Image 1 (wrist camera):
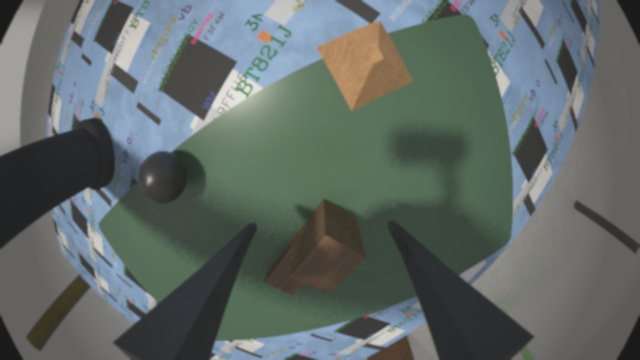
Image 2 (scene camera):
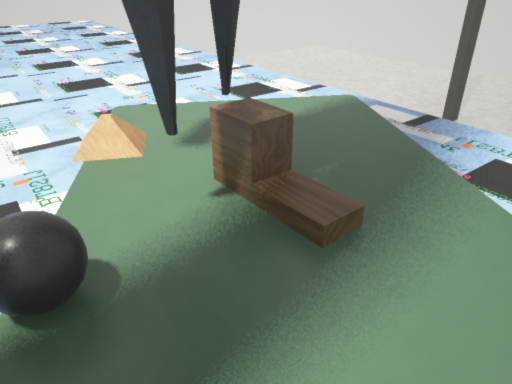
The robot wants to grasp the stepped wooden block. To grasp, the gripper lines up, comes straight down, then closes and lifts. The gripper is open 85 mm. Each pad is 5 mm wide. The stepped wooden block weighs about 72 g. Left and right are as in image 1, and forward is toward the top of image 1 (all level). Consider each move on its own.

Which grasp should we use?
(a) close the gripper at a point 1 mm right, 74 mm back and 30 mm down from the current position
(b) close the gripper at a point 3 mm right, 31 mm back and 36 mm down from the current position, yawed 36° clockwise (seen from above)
(b)
